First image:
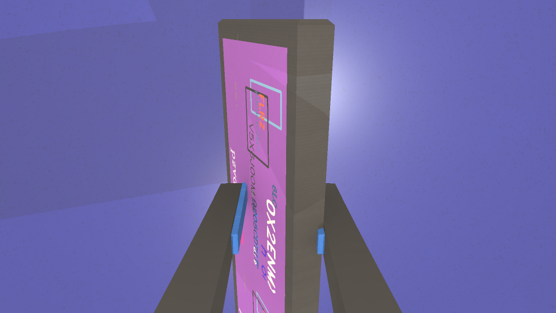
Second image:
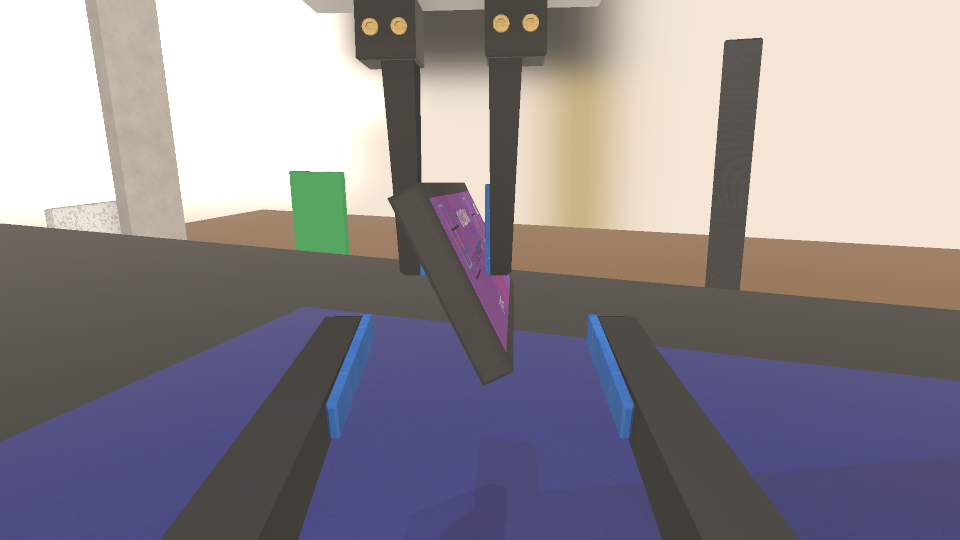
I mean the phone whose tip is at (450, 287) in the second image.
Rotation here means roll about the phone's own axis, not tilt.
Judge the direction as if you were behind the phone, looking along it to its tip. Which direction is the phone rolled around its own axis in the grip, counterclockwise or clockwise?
clockwise
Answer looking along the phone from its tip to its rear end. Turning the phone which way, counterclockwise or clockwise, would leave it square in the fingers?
clockwise
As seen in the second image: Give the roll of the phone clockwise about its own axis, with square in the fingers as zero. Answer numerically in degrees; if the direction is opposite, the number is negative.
-26
